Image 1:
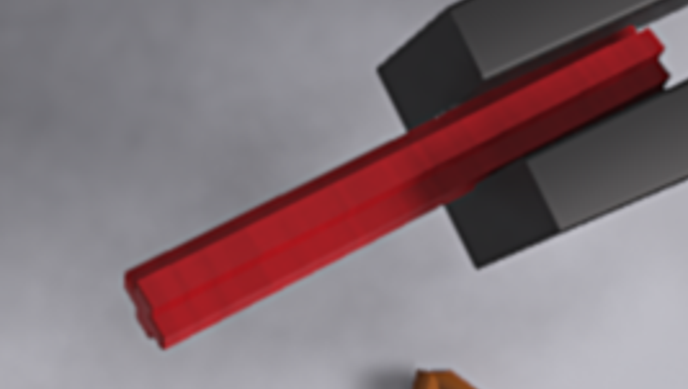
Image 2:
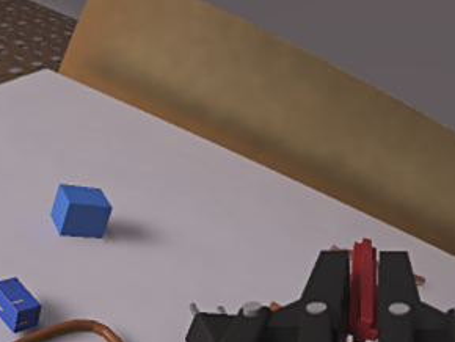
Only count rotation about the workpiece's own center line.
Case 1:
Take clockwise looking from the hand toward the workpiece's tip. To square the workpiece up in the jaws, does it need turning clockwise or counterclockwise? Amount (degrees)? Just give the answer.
Counterclockwise, 16.7 deg
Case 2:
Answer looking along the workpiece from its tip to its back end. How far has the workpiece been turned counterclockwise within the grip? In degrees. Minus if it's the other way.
16.7
